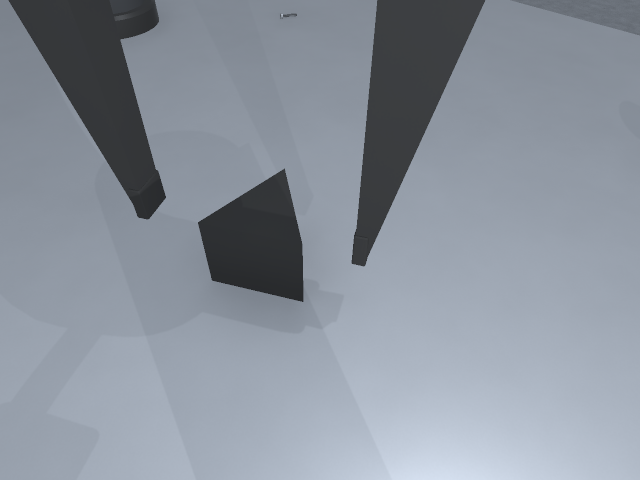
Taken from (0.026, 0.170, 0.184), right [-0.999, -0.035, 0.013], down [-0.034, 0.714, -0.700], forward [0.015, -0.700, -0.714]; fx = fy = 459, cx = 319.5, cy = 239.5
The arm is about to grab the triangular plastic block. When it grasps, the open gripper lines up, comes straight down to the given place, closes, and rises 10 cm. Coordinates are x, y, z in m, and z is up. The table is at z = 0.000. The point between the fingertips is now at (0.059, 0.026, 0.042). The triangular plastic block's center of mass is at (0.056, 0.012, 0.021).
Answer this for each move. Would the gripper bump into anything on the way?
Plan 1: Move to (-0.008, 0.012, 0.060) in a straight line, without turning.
No.
